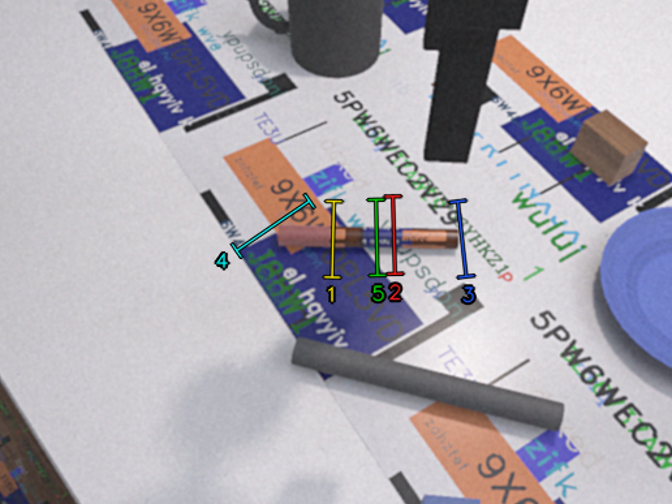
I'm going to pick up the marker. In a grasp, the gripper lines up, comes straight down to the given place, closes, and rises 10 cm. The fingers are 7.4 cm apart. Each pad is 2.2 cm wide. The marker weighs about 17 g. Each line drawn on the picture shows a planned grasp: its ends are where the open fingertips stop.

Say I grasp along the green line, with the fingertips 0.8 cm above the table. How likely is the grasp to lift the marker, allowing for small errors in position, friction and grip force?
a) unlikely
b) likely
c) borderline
b
